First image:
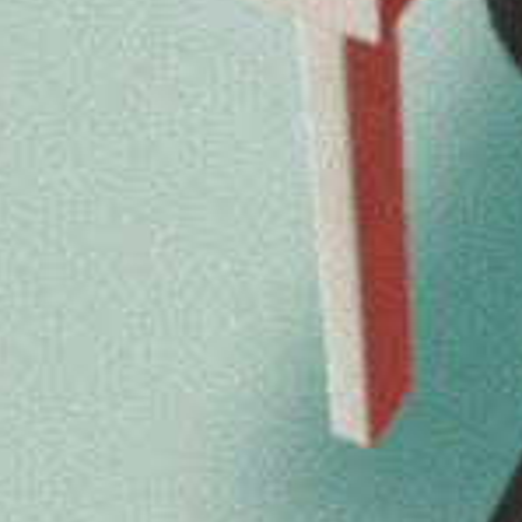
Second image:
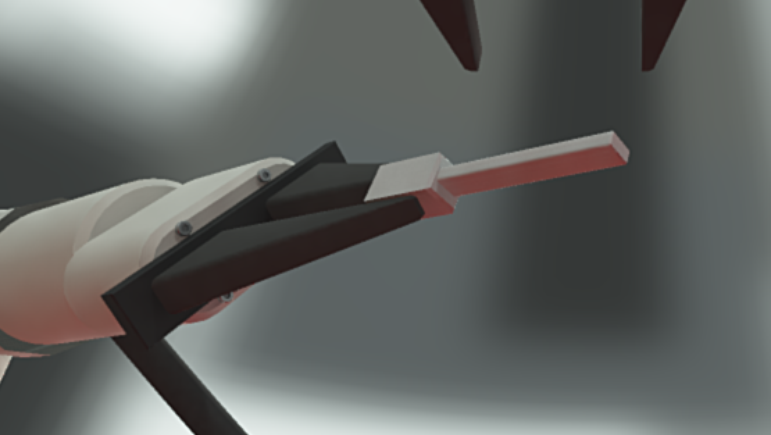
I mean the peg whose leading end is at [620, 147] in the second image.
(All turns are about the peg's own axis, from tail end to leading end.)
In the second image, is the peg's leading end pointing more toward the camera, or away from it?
Toward

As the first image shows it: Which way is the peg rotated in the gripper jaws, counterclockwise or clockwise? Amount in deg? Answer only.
25° clockwise
